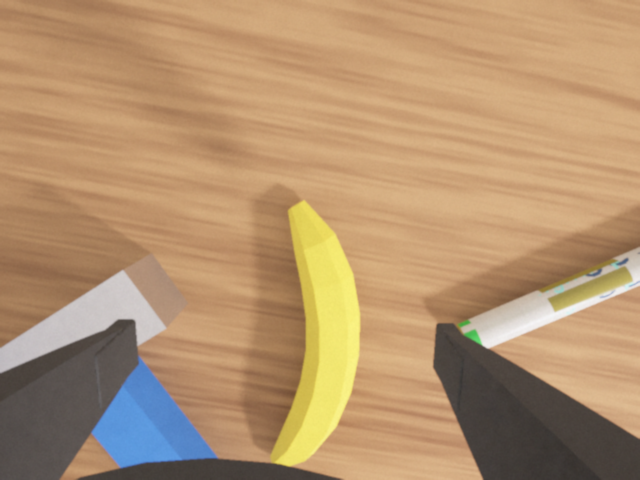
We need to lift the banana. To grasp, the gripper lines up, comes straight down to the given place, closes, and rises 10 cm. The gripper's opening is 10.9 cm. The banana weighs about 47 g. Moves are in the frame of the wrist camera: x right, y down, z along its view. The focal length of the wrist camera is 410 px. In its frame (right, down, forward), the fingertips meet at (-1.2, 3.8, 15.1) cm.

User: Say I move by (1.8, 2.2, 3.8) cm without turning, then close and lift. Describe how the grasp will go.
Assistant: The fingers miss it, and close on air.

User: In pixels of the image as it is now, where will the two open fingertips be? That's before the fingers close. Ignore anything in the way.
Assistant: (213, 369) and (449, 372)

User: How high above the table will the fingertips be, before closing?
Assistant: 2.7 cm

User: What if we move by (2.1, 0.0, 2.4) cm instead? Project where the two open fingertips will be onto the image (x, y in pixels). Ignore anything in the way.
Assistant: (212, 328) and (468, 331)

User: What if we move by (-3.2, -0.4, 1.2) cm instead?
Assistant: (70, 324) and (344, 328)

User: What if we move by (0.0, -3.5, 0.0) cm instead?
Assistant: (137, 246) and (433, 250)

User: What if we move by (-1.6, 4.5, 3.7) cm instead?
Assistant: (138, 419) and (376, 422)

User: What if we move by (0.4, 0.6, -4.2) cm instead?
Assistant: (84, 405) and (494, 409)

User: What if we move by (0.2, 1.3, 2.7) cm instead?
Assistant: (169, 356) and (421, 359)

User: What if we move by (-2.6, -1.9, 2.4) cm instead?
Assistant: (100, 284) and (356, 287)
